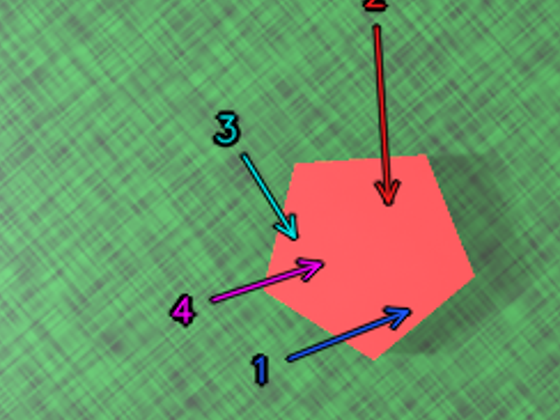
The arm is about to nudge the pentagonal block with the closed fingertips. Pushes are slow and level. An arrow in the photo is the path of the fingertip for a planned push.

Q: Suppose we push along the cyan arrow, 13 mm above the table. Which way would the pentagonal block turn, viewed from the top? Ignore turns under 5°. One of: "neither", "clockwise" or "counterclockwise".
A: counterclockwise

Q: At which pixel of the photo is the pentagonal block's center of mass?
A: (364, 248)

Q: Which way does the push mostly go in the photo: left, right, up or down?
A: down

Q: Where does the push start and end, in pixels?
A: From (244, 155) to (294, 236)
